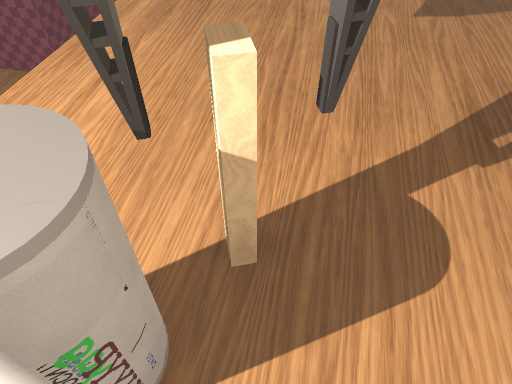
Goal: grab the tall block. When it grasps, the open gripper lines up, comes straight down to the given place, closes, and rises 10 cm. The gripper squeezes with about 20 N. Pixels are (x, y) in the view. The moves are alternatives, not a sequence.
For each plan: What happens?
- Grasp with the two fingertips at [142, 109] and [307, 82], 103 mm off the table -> It's held firmly, and lifts cleanly.
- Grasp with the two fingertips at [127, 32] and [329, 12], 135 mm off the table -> The fingers miss it, and close on air.
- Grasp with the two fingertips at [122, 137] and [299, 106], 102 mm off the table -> It's held firmly, and lifts cleanly.
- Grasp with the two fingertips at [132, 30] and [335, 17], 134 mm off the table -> The fingers miss it, and close on air.
